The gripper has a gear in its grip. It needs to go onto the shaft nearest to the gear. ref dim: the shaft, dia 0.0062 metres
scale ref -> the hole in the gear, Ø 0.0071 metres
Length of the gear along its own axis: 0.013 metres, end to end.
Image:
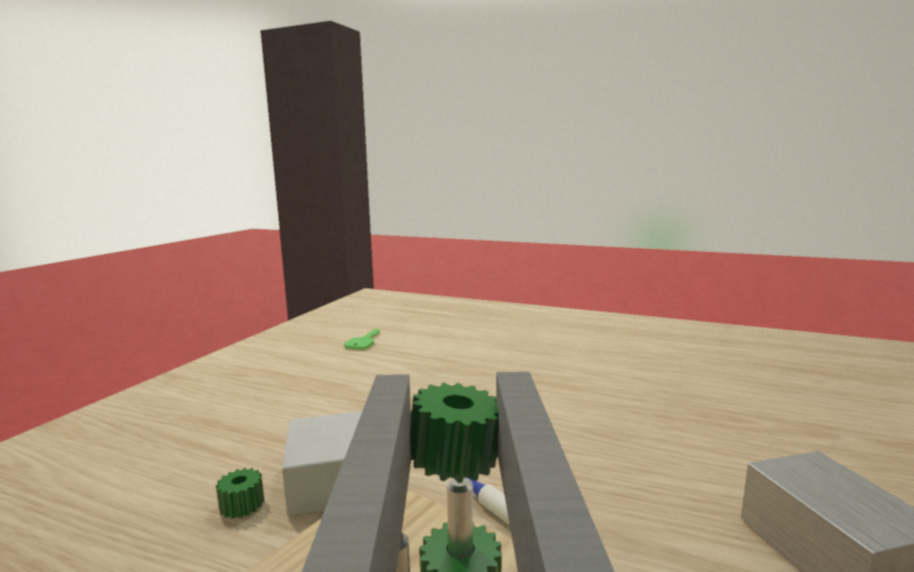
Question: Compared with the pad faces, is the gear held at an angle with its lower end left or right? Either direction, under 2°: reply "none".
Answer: left
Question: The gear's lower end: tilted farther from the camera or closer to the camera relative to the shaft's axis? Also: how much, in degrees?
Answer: closer, 1°
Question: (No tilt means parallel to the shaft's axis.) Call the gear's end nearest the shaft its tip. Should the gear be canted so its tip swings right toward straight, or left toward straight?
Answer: Right
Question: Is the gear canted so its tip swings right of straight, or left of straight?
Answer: Left
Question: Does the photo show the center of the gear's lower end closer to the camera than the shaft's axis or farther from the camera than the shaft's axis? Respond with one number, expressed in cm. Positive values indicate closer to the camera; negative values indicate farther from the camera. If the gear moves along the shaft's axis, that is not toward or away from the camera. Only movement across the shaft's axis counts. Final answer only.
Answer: 0.28
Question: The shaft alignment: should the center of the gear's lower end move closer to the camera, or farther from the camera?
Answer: farther
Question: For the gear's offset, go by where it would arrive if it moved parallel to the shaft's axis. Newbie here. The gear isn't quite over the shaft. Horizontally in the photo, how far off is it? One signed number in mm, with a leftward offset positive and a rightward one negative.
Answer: +1.7 mm
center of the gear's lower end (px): (452, 455)
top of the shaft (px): (459, 481)
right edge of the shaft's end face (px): (468, 480)
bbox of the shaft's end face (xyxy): [451, 476, 468, 486]
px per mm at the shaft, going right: 4.2
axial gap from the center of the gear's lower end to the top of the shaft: 0.85 cm
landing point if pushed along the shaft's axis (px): (452, 488)
